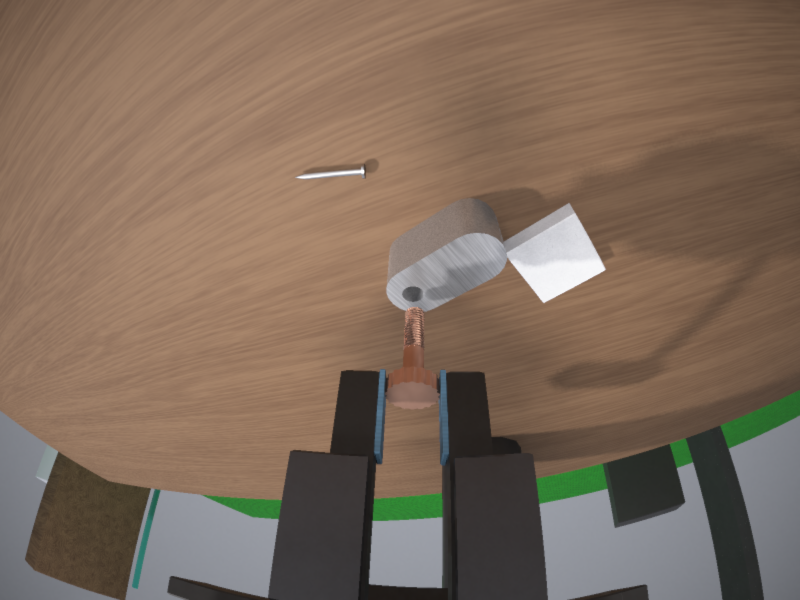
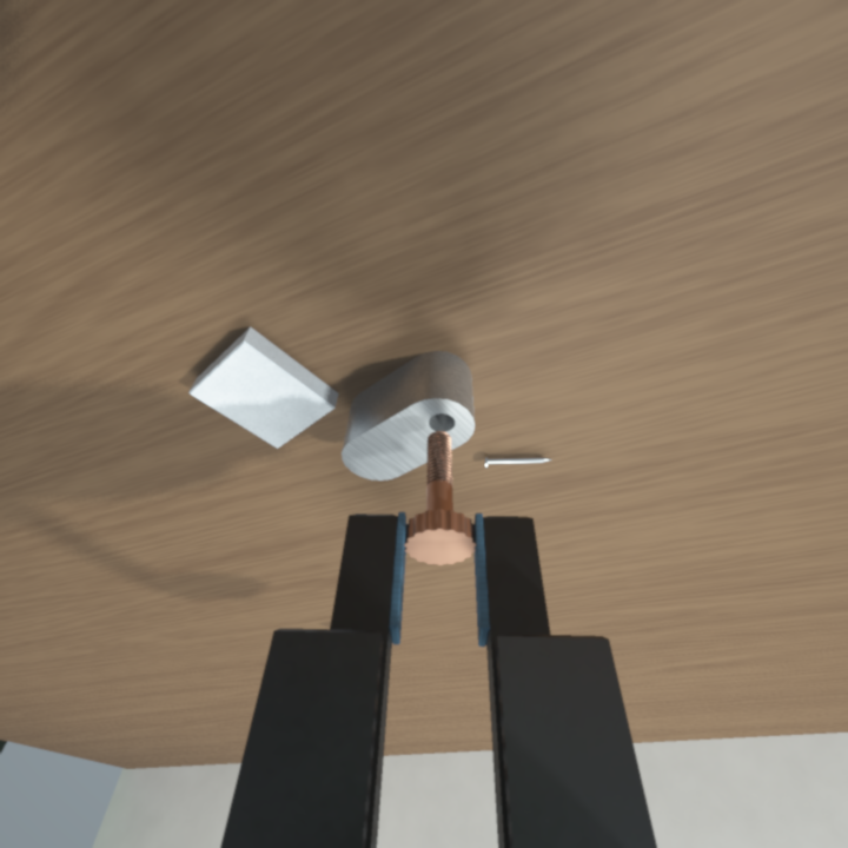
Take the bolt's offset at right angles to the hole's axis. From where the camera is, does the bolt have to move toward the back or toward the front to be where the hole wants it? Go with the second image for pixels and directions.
back
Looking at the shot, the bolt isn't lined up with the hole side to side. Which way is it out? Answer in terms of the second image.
Left
